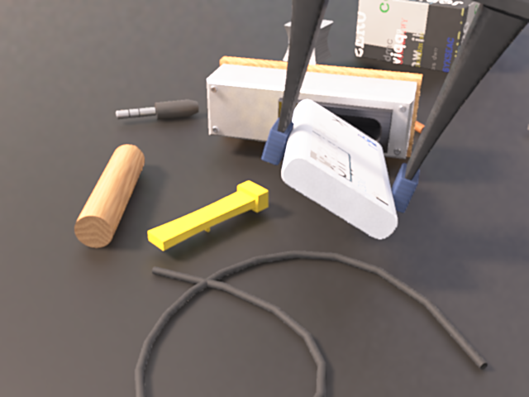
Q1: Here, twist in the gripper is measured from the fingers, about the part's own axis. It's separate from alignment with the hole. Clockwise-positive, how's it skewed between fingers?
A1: +15°
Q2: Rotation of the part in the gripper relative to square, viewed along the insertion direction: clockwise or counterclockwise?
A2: Clockwise
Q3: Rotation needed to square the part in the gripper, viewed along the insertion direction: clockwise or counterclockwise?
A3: Counterclockwise
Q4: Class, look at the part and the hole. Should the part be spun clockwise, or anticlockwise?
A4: anticlockwise
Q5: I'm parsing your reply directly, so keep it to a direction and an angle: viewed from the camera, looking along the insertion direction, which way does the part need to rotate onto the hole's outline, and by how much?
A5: counterclockwise 30°
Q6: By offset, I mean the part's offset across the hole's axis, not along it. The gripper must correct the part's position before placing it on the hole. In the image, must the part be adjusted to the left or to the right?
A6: To the left
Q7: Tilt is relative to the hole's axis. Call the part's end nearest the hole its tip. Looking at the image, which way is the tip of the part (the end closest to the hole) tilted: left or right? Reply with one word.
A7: left
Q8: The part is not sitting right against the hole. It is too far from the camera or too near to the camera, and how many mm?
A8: Too near to the camera, by 5.2 mm.
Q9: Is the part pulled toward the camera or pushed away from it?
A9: pulled
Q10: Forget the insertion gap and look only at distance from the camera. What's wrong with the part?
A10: Too close to the camera.
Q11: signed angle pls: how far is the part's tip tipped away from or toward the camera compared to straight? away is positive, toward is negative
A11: +9°
